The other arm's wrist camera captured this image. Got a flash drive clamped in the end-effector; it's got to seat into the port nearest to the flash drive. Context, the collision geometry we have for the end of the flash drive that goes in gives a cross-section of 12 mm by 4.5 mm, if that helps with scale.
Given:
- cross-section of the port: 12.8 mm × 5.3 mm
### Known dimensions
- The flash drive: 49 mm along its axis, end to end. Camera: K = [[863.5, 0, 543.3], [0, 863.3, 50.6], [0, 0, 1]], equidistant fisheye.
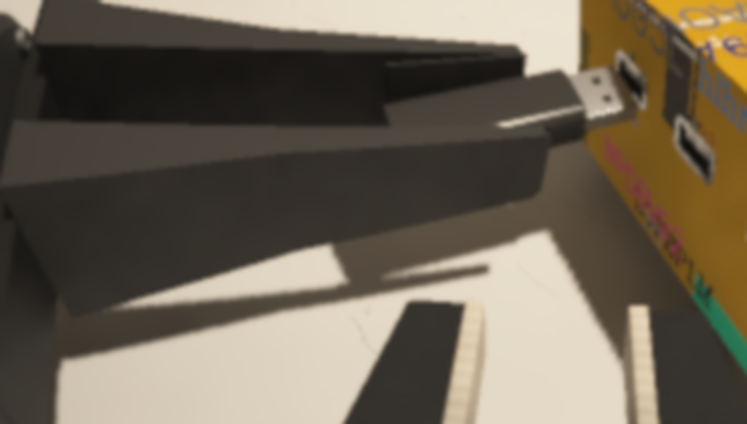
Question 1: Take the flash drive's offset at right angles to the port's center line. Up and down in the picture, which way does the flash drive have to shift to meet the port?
Up
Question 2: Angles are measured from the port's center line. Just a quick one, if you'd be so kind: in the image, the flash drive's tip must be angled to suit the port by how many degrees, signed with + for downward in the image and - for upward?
+2°
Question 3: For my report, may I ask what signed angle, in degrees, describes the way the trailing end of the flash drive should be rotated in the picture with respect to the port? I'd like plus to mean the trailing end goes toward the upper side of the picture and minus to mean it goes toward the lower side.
+2°
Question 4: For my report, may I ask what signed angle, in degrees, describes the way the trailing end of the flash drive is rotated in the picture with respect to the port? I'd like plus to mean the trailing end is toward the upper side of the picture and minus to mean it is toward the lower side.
-2°
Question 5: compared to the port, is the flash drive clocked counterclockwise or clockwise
clockwise
